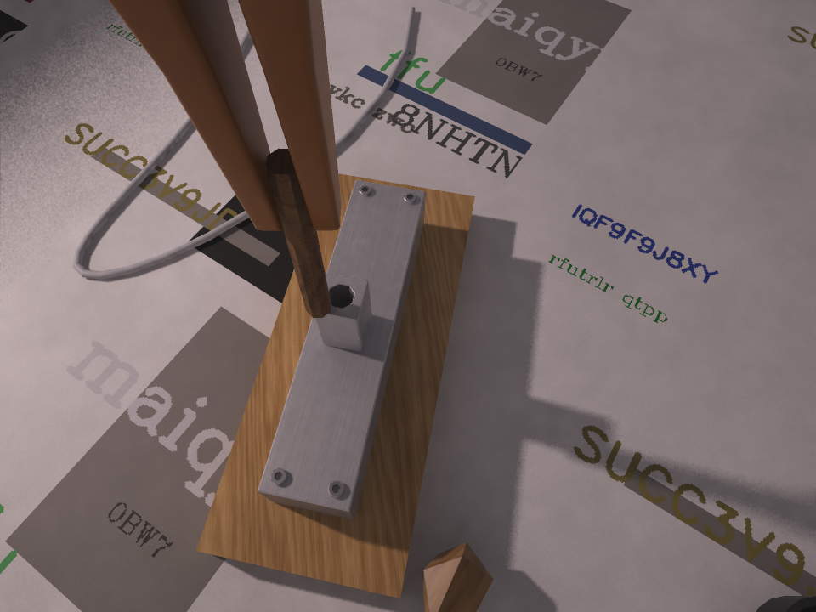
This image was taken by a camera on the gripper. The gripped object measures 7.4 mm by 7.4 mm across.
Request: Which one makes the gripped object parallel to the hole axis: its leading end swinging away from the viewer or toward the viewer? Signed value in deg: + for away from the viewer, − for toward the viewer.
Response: 2
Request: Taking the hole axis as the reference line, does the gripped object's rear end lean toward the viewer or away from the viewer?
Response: Away
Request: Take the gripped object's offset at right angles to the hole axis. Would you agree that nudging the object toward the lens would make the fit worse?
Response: Yes
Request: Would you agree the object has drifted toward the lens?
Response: Yes
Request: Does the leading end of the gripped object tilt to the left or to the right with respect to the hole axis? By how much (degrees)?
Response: Left, 1°
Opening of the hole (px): (340, 295)
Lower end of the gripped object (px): (318, 307)
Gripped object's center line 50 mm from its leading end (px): (293, 201)
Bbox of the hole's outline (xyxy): [327, 284, 354, 307]
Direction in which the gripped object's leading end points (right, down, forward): [-0.02, 0.49, 0.87]
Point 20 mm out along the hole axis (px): (333, 262)
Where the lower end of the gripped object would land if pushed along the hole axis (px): (318, 307)
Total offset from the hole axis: 7.8 mm
